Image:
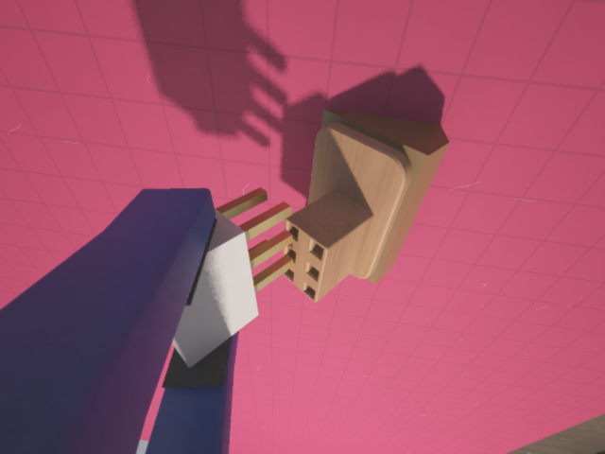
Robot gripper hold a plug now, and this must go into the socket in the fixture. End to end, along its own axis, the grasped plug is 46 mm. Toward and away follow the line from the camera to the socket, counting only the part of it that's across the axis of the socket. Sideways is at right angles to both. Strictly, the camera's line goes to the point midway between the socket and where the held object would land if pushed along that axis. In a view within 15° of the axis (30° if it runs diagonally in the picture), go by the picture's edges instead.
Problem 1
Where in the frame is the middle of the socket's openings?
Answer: [301, 262]

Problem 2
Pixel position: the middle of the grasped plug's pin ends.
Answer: [277, 228]

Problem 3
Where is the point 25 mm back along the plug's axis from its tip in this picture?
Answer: [216, 264]

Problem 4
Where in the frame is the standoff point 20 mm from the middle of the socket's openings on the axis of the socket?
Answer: [259, 292]

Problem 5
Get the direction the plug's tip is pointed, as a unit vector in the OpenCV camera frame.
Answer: [0.71, -0.45, 0.54]

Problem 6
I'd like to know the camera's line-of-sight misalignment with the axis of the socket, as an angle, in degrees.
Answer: 60°

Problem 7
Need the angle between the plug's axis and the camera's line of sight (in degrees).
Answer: 62°

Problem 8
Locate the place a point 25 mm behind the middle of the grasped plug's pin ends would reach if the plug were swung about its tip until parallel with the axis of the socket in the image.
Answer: [217, 263]

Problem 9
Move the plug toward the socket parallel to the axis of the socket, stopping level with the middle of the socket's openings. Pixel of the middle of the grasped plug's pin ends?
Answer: [285, 223]

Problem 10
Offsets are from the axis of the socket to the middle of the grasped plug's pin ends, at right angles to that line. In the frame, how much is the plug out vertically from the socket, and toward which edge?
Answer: 15.4 mm, toward the top edge

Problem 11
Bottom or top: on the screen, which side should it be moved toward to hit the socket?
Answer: bottom

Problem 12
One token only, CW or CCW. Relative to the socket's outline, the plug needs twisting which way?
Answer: CW

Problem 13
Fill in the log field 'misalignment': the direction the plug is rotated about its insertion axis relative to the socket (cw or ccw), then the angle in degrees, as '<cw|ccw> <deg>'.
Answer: ccw 5

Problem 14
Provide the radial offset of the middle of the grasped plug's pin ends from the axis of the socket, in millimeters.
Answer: 16.4 mm
